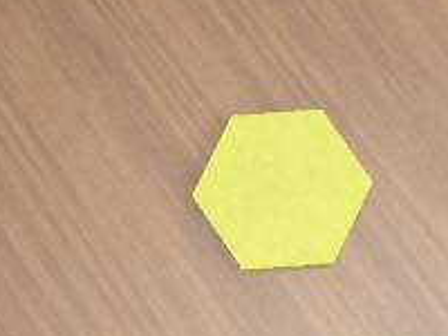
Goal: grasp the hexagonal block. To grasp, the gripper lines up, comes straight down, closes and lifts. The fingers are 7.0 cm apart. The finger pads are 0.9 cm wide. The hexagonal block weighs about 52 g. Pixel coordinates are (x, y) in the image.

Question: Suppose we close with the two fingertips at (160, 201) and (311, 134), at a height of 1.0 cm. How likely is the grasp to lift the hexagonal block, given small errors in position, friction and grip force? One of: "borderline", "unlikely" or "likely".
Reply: unlikely
